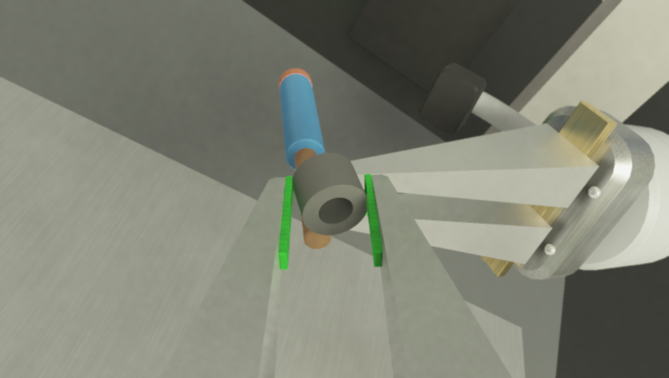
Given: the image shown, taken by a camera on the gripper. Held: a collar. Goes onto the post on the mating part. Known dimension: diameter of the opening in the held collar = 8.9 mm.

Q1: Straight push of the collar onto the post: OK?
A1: Not yet. Tilt the collar's rear end 7 degrees left and 6 degrees toward the camera, pivoting on its leading end. Move the collar 4 mm left and 27 mm away from the camera. Then push it straight on.
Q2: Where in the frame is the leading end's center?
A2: [323, 177]
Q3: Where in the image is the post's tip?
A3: [317, 240]
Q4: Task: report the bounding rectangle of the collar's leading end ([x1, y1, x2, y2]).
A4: [292, 151, 354, 201]
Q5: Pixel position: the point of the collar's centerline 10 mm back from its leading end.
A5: [332, 202]
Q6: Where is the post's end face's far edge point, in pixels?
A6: [319, 248]
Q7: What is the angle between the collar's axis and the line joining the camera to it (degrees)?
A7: 42 degrees
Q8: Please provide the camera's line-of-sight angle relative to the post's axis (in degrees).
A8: 42 degrees
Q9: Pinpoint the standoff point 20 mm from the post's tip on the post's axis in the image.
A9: [324, 288]
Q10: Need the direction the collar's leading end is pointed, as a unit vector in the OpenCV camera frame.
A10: [-0.25, -0.64, 0.72]
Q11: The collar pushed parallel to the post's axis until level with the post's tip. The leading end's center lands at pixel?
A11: [321, 164]
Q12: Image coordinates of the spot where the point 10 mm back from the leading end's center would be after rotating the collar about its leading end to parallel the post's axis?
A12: [327, 200]
